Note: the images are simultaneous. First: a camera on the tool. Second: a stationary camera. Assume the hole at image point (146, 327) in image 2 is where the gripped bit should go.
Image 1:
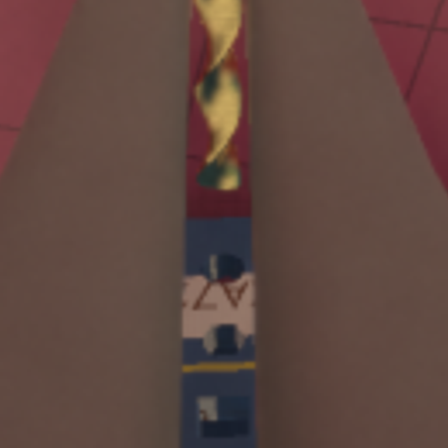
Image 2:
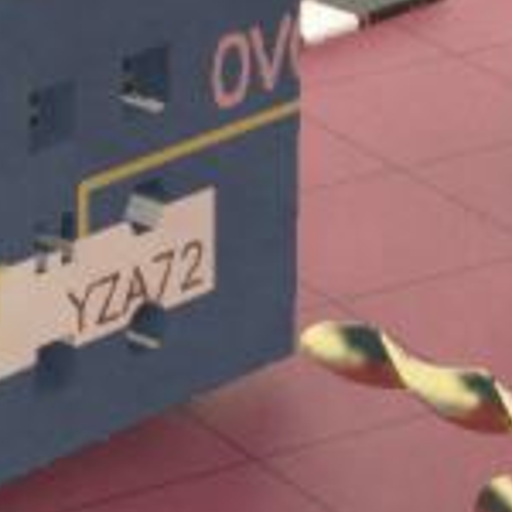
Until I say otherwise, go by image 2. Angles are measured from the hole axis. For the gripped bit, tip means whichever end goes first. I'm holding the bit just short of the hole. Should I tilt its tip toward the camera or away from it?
Toward the camera.
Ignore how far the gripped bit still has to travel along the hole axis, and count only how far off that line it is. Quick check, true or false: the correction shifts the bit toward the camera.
False
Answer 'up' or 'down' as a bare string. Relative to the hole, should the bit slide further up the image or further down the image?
down
